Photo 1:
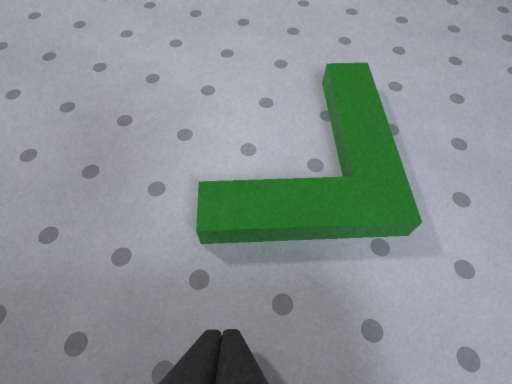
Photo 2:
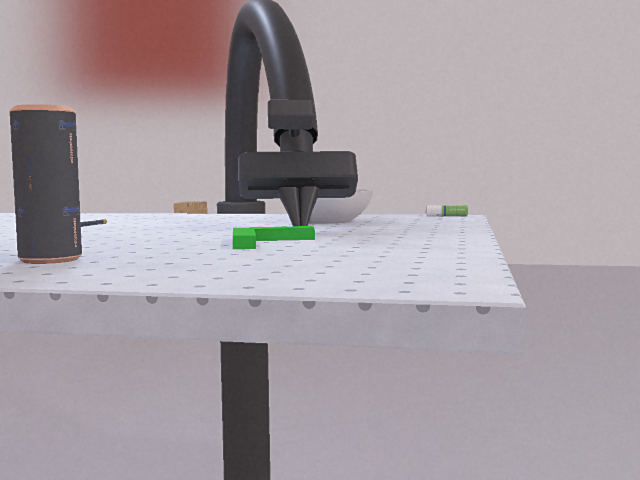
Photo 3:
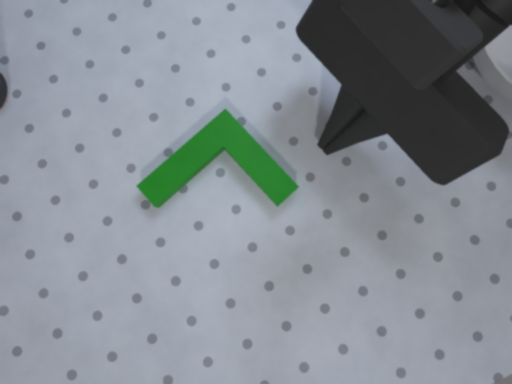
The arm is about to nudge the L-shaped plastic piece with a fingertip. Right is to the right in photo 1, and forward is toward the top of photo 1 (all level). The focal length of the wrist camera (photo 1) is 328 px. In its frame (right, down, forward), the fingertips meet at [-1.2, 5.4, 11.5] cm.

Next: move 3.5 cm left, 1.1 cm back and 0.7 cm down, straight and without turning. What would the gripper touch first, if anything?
The table
